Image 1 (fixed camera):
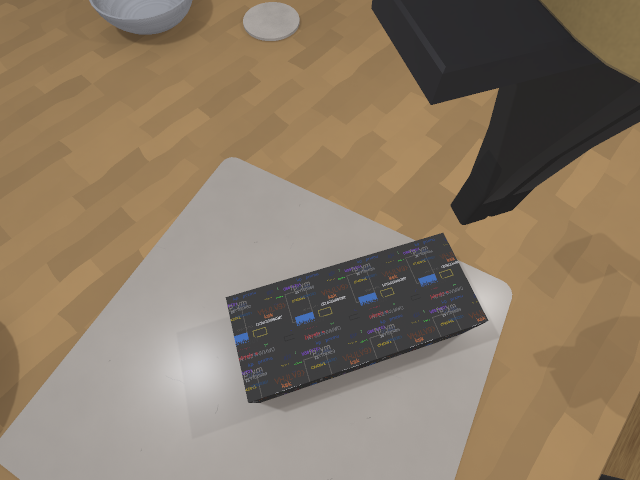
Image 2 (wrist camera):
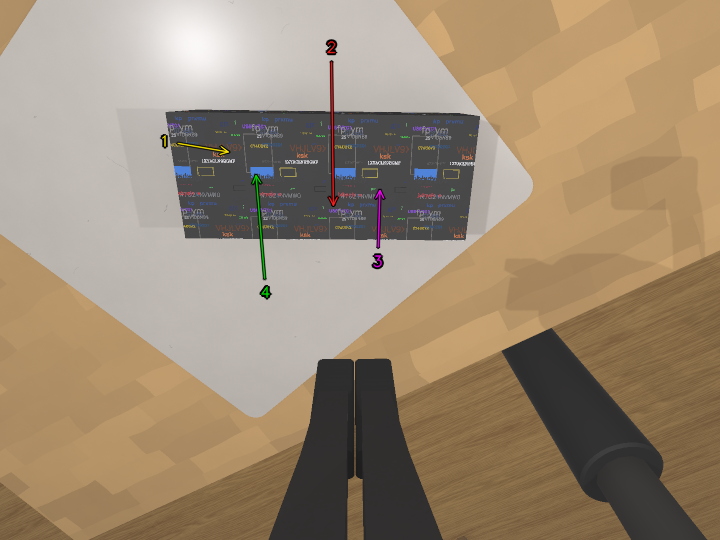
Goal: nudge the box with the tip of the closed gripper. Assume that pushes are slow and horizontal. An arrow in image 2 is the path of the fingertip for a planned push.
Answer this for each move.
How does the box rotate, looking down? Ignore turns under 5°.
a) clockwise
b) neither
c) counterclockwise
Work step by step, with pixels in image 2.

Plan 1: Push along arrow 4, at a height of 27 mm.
Center of mass: (327, 173)
Path: (264, 278) to (256, 175)
Looking along the push, its line passes 54 mm left of the center of mass.
Pushing on the left turns it clockwise.
Answer: a
